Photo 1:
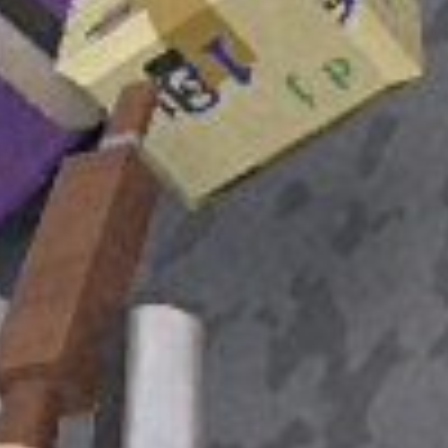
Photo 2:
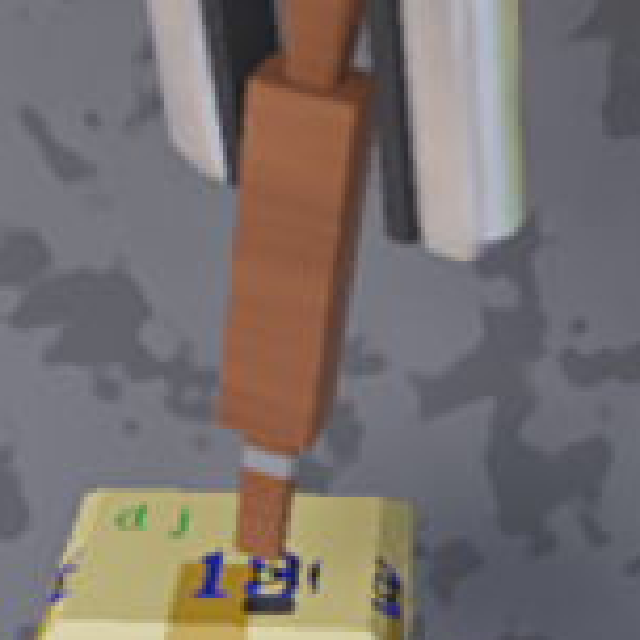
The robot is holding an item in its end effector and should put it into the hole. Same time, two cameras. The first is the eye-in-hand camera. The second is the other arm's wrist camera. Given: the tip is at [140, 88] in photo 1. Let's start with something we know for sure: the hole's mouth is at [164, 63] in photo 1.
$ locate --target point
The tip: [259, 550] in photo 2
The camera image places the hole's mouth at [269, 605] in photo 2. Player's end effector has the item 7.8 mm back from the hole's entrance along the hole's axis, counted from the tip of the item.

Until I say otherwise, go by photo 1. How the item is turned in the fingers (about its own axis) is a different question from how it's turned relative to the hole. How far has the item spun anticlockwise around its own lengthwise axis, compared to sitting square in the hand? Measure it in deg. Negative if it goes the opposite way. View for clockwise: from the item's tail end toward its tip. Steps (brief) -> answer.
Across its tip, its midline runs from [122, 93] to [159, 83]
Square in the fingers, that would run from [120, 86] to [161, 91]
So it's rolled about 26° anticlockwise
Final answer: +26
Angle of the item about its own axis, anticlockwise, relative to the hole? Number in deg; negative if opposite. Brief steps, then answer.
Across its tip, its midline runs from [122, 93] to [159, 83]
Matched to the hole, that would run from [125, 97] to [156, 80]
So it's rolled about 13° clockwise
Final answer: -13
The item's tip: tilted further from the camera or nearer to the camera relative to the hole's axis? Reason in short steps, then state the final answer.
If it were straight, the item would be seen about 34° from end-on
It's seen about 41° from end-on
Its tail end leans 41 - 34 = 7° further from the camera, so its tip points nearer to the camera
Final answer: Nearer
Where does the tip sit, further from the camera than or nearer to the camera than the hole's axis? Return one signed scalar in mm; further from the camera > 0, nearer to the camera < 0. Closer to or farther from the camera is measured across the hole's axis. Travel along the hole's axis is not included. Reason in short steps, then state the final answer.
Photo 1: tip at [140, 88], hole at [164, 63]
Photo 2: tip at [259, 550], hole at [269, 605]
Let g be the gap along the axis, d the offset away from photo 1's camera, and s the offset to the right in photo 1
s ≈ -1.9 mm
In photo 1 it looks 2.7 mm out along the axis: 0.55 g + 0.84 d + 0.01 s = 2.7
In photo 2 it looks -0.5 mm across the axis (right is positive): 0.83 d - 0.55 s = -0.5
Solving: g = 7.8 mm, d = -1.9 mm
Final answer: -1.9
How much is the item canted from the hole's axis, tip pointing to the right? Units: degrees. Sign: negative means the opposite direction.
+6
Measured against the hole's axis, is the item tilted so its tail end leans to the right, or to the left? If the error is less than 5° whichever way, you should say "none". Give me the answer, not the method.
Left
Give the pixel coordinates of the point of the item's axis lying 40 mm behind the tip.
[32, 406]
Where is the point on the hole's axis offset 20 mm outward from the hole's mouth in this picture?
[146, 184]
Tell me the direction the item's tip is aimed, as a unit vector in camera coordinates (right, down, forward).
[0.21, -0.64, 0.74]
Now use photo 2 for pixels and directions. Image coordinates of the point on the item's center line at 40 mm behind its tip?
[320, 55]
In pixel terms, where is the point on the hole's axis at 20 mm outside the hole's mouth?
[255, 397]
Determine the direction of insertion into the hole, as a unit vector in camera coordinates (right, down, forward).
[0.01, 0.82, 0.58]
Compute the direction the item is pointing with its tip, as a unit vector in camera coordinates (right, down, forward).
[-0.13, 0.80, 0.58]
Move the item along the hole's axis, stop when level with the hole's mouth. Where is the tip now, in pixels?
[264, 626]
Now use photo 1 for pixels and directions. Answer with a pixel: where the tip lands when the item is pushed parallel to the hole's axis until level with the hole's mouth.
[148, 45]
